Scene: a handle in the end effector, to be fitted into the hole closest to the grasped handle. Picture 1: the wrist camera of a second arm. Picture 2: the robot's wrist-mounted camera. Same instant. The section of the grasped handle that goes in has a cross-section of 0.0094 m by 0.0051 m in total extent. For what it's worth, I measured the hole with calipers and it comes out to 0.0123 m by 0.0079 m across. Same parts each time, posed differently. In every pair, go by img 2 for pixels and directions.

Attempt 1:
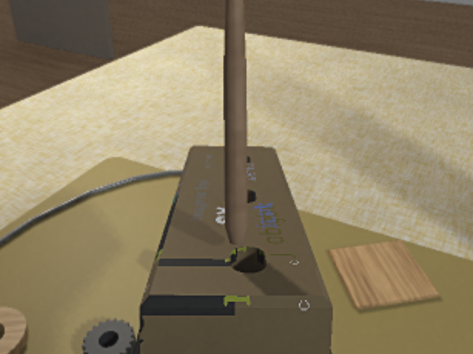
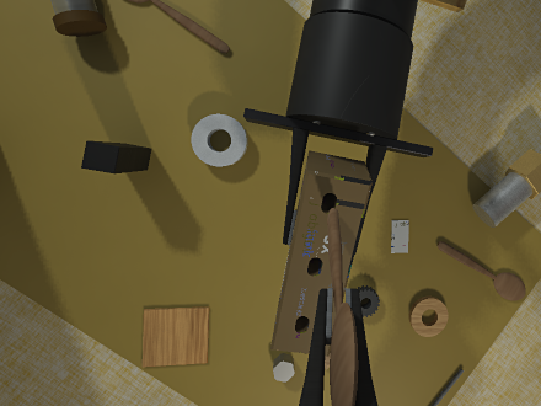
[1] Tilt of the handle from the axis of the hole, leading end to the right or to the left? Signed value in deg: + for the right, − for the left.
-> 0
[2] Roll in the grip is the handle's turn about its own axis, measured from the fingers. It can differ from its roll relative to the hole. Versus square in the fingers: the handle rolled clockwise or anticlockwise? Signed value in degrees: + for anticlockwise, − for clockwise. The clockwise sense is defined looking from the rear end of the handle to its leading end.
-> -11
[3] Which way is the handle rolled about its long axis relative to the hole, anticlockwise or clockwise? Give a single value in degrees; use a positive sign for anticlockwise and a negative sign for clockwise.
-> -1

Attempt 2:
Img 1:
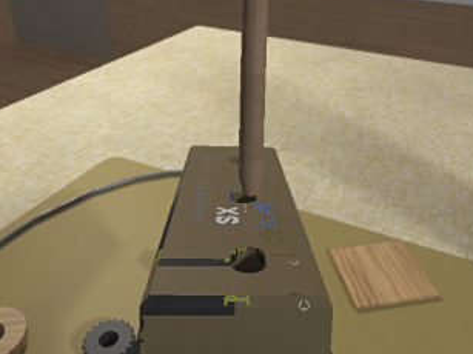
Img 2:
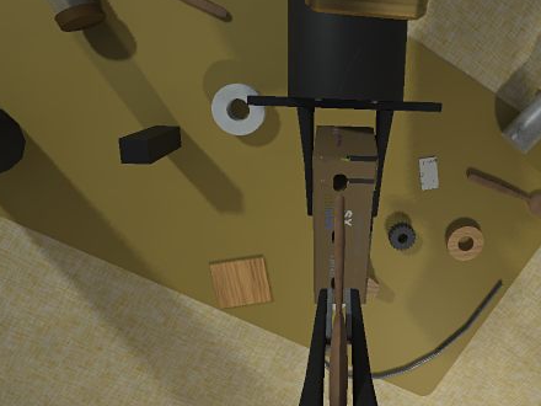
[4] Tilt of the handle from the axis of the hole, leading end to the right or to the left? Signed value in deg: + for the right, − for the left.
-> 0
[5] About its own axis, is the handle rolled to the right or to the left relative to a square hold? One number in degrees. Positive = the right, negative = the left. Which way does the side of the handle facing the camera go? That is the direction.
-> 0
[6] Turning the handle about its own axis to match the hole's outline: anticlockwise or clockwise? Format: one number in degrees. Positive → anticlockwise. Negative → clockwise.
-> 0
